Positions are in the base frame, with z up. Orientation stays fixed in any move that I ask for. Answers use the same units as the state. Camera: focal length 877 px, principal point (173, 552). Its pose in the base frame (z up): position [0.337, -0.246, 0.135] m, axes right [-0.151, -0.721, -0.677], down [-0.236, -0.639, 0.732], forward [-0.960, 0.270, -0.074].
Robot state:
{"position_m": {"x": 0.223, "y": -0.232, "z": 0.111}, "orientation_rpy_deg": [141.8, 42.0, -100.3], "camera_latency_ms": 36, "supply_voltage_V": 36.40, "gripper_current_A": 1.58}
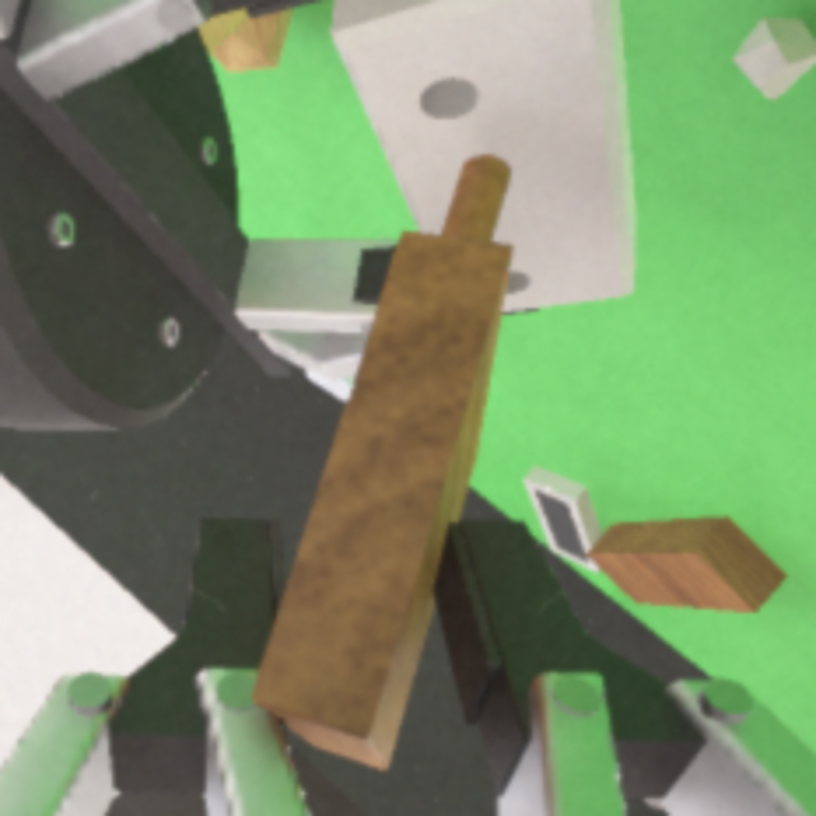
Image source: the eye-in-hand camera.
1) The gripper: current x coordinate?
0.223
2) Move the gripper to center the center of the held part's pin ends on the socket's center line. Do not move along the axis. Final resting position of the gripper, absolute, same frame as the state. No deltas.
{"x": 0.223, "y": -0.232, "z": 0.111}
